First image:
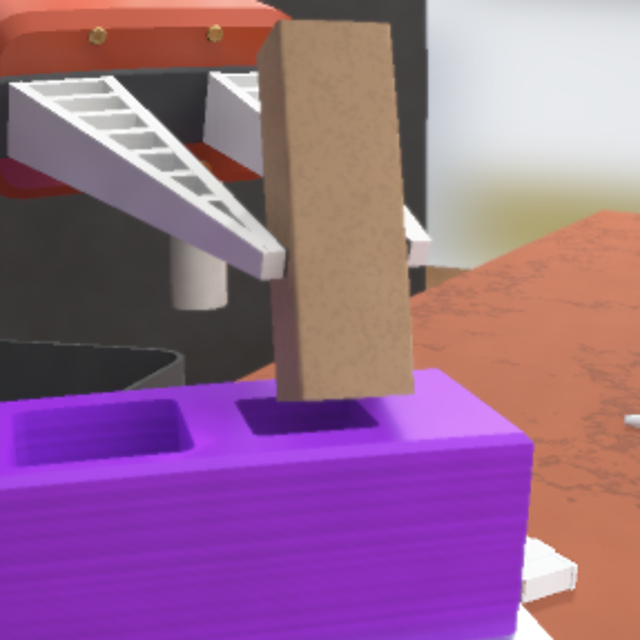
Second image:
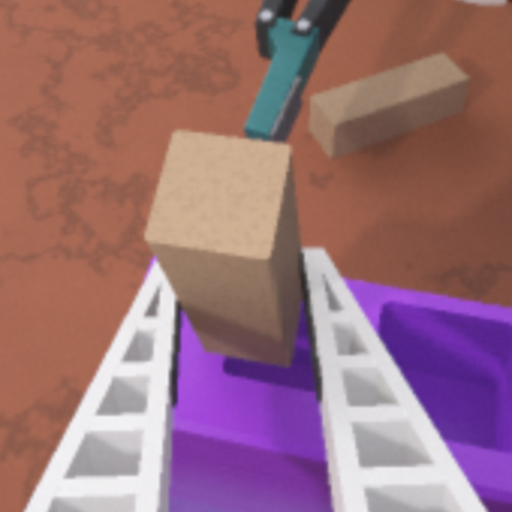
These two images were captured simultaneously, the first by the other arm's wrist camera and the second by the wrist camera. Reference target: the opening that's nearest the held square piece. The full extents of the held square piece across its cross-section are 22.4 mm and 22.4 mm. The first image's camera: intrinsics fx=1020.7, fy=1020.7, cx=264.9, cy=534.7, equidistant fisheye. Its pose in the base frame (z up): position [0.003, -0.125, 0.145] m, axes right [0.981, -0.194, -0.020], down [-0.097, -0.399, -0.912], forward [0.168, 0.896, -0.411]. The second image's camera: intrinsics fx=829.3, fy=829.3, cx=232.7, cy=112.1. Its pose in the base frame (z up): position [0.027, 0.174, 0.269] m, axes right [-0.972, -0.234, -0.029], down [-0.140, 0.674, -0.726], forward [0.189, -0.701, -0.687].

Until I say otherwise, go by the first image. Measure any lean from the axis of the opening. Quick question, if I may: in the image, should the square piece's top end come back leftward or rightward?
It should come back 3° rightward.
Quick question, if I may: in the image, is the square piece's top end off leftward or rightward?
It is off 3° leftward.
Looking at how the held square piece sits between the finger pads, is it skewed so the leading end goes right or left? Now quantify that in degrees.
left, 5°
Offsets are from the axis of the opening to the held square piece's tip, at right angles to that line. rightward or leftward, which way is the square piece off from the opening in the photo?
rightward
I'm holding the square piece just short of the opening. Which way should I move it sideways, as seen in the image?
Left.
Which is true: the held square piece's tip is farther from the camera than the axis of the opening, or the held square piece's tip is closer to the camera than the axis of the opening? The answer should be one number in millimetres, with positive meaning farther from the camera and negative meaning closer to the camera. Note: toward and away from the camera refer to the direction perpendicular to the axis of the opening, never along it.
-1.4
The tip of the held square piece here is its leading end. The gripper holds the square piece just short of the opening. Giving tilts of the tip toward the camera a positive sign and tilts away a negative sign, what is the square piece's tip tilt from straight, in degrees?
+16°
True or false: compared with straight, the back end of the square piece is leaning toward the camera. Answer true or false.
false
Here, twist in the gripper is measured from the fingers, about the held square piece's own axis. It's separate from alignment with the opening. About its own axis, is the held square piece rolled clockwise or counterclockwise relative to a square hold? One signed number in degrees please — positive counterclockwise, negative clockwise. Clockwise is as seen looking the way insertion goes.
-13
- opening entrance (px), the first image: (304, 412)
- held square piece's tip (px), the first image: (343, 397)
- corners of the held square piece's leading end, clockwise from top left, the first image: (275, 401), (380, 395), (416, 394), (300, 400)
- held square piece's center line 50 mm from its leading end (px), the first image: (328, 148)
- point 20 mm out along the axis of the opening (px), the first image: (303, 314)
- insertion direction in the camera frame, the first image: [0.02, 0.91, 0.41]
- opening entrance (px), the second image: (279, 339)
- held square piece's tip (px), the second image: (254, 315)
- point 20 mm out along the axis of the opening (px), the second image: (280, 293)
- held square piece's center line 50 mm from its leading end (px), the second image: (233, 240)
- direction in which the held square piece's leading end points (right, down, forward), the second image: [0.11, 0.51, 0.85]
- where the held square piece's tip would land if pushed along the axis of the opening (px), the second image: (254, 323)
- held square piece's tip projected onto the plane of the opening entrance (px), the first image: (343, 414)
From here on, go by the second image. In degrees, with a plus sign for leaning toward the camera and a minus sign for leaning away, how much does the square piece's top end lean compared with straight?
+16°
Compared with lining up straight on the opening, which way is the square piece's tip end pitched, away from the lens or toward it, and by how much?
Away from the lens, 16°
